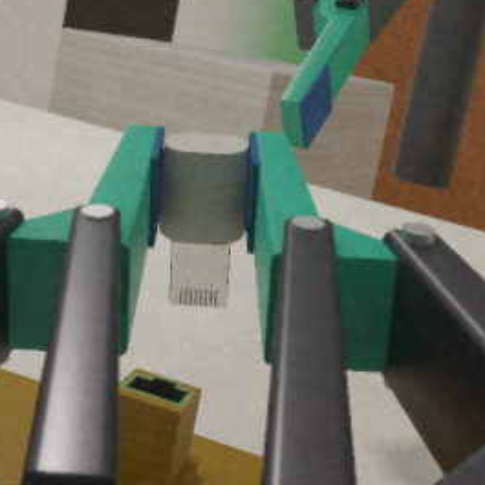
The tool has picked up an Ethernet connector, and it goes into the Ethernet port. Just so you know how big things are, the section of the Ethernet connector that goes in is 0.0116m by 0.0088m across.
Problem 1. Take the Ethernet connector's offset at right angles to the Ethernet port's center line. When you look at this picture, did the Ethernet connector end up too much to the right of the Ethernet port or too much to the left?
right
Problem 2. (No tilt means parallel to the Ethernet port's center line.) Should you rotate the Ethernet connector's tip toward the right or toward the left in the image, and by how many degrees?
Toward the left, 7°
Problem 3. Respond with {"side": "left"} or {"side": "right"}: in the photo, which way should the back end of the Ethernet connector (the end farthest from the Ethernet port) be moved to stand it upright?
{"side": "right"}
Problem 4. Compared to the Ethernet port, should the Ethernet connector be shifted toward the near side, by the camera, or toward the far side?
Toward the far side, 3.1 mm.
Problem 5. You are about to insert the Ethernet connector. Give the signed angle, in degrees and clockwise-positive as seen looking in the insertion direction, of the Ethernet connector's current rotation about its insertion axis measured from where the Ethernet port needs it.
-17°
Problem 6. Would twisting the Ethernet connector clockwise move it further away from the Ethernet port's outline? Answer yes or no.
No
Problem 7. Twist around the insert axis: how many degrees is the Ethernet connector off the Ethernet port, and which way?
17°, counterclockwise
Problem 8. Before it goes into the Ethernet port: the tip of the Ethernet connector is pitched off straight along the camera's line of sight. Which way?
Away from the lens
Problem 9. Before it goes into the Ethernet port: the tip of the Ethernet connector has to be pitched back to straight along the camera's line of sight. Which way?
Toward the lens
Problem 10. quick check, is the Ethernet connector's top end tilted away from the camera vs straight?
no
